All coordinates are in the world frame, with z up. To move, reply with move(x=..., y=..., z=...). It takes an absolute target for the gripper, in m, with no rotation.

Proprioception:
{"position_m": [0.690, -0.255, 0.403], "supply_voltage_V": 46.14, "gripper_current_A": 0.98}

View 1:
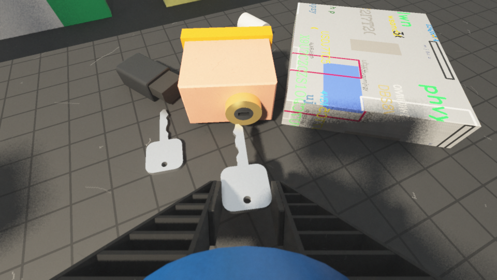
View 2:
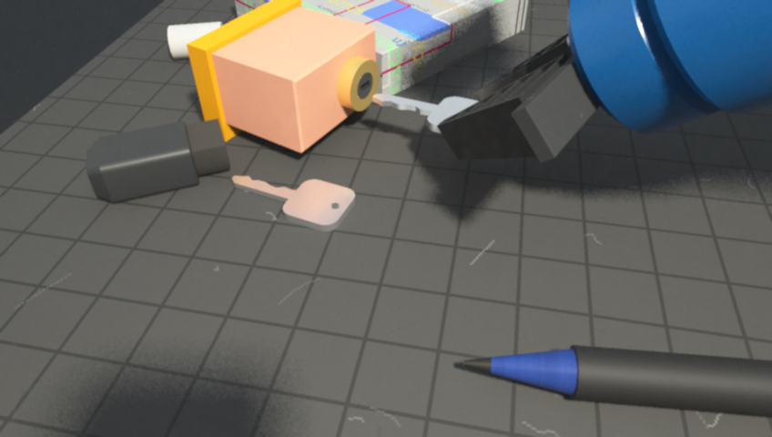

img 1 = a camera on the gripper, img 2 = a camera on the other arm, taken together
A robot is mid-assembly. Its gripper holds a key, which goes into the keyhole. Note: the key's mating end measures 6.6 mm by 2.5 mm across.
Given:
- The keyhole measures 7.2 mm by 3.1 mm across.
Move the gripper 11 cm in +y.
move(x=0.690, y=-0.145, z=0.403)

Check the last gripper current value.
0.98 A
